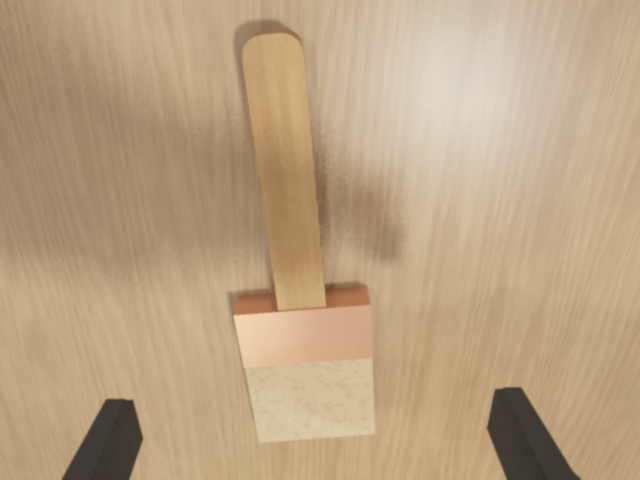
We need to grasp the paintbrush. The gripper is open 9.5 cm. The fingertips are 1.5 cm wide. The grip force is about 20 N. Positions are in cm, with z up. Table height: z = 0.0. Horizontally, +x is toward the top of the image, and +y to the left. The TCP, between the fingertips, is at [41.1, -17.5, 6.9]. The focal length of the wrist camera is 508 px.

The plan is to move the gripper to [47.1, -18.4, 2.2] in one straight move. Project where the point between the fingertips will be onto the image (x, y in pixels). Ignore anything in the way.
[341, 142]

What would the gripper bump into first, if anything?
Nothing
